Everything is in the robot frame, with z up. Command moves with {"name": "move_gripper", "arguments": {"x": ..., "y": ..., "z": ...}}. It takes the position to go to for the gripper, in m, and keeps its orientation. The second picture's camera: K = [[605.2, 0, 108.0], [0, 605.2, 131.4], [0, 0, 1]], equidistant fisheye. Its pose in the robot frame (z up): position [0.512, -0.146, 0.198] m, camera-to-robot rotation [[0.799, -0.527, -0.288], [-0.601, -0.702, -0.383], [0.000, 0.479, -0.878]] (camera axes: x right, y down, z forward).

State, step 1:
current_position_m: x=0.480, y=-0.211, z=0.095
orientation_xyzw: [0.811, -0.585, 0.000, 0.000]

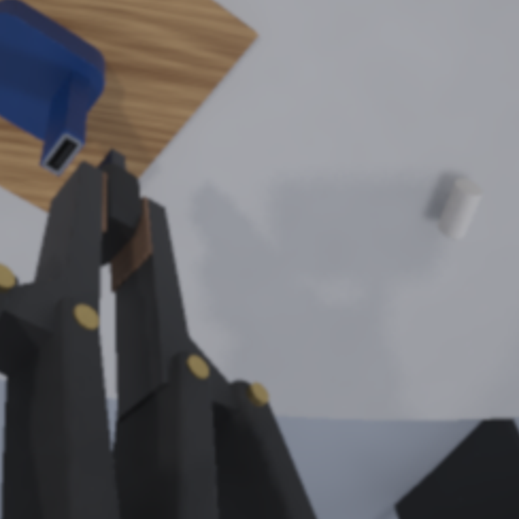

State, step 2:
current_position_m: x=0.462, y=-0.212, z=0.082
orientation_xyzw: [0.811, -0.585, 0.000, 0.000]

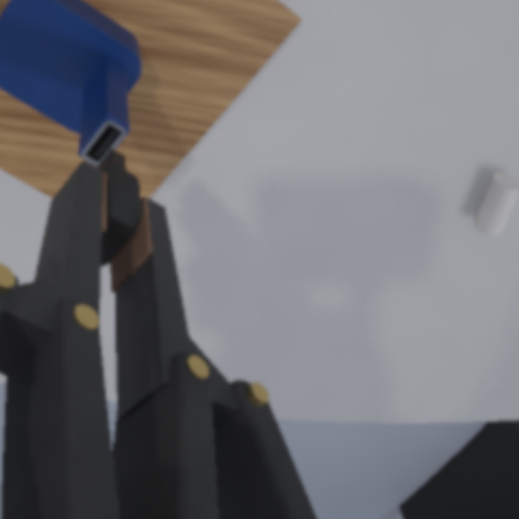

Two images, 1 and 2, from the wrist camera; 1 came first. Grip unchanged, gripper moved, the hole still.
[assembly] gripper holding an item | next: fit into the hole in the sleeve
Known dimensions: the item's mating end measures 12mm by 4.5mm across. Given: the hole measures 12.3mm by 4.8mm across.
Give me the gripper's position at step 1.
x=0.480, y=-0.211, z=0.095
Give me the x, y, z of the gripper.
x=0.462, y=-0.212, z=0.082
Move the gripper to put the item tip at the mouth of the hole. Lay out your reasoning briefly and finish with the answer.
Now at x=0.462, y=-0.212, z=0.082
Move by x=-0.001, y=0.000, z=-0.013
x: 0.462 - 0.001 = 0.461
y: -0.212 + 0.000 = -0.212
z: 0.082 - 0.013 = 0.069
Answer: {"name": "move_gripper", "arguments": {"x": 0.461, "y": -0.212, "z": 0.069}}
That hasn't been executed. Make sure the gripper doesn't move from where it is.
{"name": "move_gripper", "arguments": {"x": 0.462, "y": -0.212, "z": 0.082}}
